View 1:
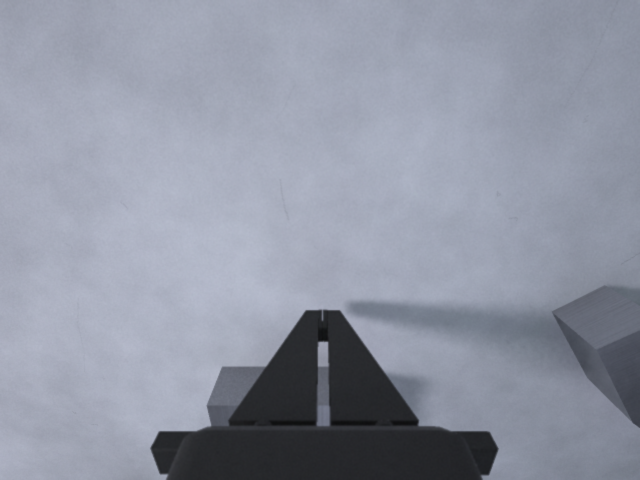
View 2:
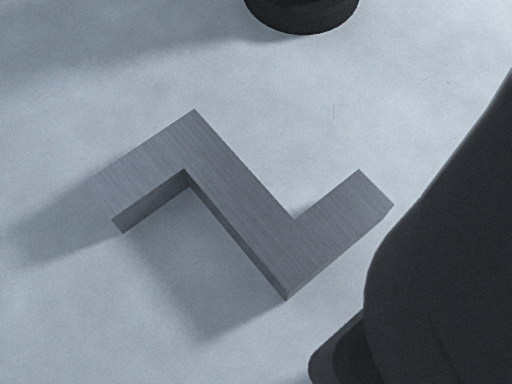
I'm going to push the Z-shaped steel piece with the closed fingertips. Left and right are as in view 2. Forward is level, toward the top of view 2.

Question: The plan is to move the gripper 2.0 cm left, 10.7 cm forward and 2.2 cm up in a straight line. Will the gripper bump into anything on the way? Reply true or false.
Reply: true
